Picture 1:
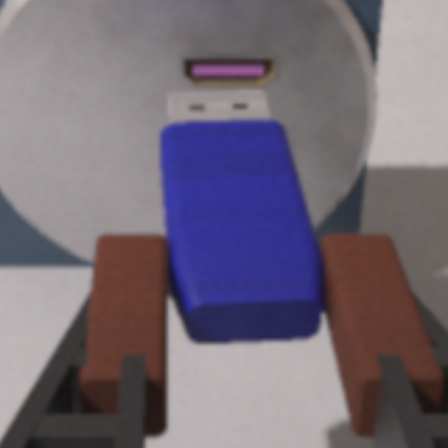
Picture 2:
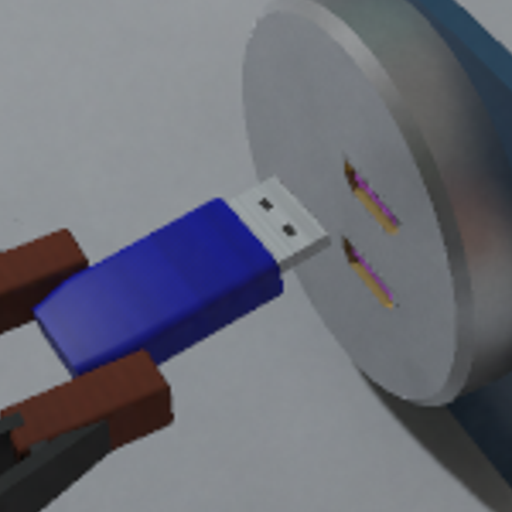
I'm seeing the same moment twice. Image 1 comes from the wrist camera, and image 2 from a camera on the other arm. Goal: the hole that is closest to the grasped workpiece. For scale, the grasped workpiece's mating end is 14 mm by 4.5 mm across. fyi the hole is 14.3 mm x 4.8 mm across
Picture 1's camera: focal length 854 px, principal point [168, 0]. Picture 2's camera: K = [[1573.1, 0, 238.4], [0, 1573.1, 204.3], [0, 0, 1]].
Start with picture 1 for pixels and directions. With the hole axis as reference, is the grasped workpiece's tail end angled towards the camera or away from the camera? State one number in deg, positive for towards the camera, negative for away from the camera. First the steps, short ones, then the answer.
If it were straight, the grasped workpiece would be seen about 29° from end-on
It's seen about 36° from end-on
Its tail end leans 36 - 29 = 7° away from the camera, so its leading end points towards the camera
Final answer: -7
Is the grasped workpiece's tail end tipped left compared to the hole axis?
No
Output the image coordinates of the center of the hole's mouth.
[228, 72]
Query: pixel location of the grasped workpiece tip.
[215, 102]
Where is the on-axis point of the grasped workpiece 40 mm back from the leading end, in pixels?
[254, 320]
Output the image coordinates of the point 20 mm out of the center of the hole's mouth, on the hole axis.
[238, 138]
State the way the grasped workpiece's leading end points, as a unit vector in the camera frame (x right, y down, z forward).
[-0.06, -0.48, 0.87]
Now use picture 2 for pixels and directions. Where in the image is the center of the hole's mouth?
[370, 200]
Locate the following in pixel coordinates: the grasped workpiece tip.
[304, 213]
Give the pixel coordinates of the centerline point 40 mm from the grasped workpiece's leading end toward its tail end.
[60, 351]
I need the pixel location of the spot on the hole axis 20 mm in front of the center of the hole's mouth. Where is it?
[248, 250]
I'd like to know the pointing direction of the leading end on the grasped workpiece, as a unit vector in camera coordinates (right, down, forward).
[0.84, -0.47, 0.26]
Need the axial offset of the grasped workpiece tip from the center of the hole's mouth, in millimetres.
9.5 mm
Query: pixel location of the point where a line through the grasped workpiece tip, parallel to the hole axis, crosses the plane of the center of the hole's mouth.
[361, 190]
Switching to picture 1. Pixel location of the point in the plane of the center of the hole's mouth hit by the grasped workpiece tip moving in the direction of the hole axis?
[211, 73]
